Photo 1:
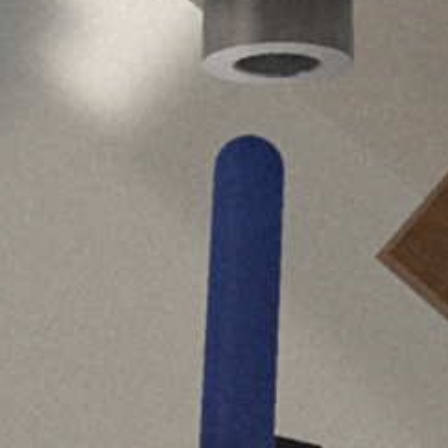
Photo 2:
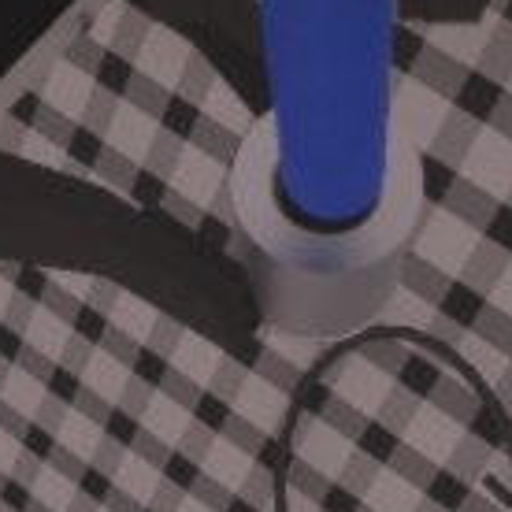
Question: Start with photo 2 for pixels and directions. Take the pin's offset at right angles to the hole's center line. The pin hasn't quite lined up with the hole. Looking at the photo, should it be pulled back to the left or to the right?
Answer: It should be pulled back to the left.

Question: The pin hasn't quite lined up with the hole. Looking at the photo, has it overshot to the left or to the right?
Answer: It has overshot to the right.

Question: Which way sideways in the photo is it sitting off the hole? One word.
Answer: right

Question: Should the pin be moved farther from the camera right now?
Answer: Yes

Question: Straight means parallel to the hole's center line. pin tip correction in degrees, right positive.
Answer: -4

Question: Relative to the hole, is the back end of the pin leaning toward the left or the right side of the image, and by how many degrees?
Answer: Toward the left side, 4 degrees
